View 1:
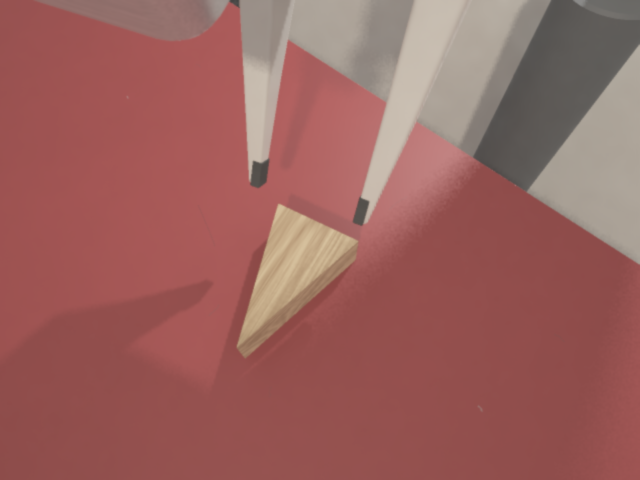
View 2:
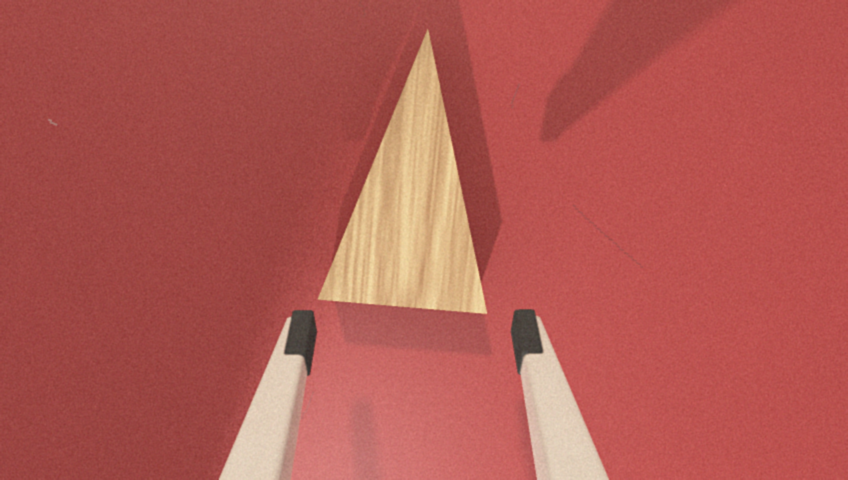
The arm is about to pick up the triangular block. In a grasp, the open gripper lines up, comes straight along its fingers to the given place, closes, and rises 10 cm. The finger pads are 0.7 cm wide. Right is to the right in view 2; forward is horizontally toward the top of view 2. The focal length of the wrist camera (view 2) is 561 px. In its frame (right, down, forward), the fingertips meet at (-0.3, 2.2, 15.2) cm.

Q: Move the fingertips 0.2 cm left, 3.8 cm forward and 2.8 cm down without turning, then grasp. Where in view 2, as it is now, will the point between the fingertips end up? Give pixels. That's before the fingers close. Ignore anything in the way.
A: (406, 170)

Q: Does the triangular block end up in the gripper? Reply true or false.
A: true
